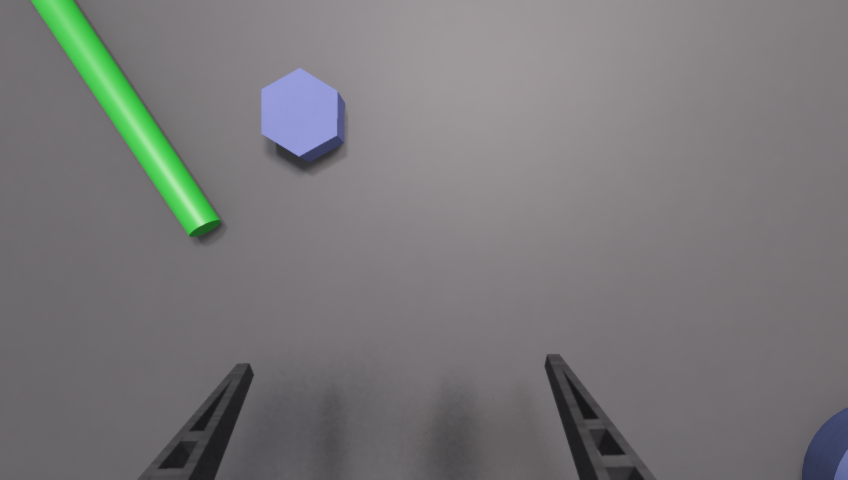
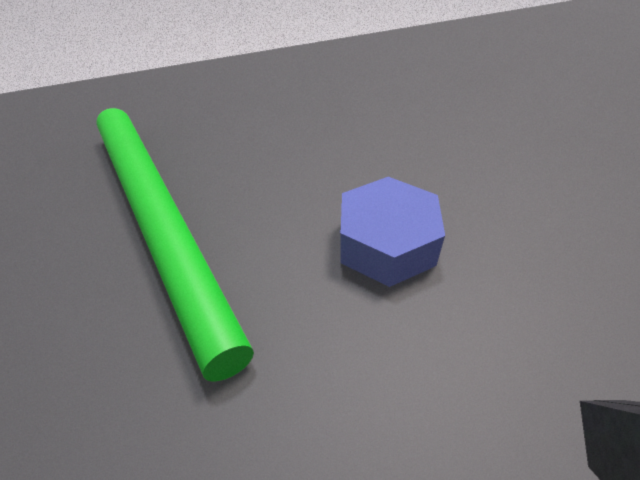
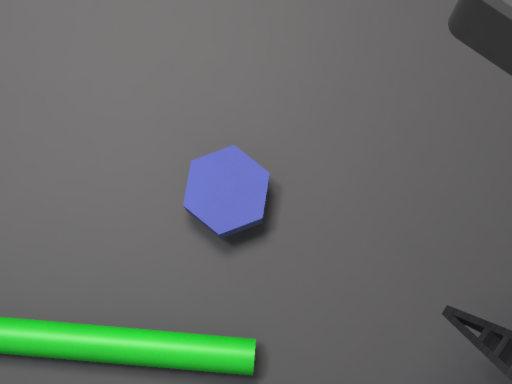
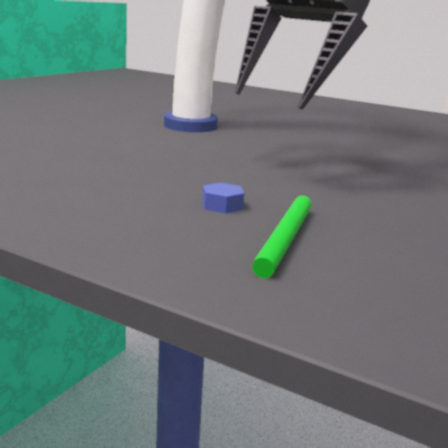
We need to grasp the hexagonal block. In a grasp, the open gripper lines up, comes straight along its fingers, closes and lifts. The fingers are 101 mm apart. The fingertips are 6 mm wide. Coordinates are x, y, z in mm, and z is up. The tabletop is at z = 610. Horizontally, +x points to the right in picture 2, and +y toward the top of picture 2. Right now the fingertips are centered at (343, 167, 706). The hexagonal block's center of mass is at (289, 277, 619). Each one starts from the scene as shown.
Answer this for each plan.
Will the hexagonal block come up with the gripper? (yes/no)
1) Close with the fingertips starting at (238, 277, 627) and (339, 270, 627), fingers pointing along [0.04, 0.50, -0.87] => yes
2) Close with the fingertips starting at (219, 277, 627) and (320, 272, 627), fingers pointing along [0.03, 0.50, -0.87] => yes
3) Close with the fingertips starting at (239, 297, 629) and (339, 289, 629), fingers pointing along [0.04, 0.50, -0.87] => no
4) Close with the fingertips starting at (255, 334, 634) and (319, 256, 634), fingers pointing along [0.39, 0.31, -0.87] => no
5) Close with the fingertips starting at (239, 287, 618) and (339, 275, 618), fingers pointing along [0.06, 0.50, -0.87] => yes
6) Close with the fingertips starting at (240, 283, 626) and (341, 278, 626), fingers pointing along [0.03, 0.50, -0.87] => yes
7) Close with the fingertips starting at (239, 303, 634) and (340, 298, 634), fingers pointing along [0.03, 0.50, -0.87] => no
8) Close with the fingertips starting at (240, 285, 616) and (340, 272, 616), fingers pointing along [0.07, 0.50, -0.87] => yes
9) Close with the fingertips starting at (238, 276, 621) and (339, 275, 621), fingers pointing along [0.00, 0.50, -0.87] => yes
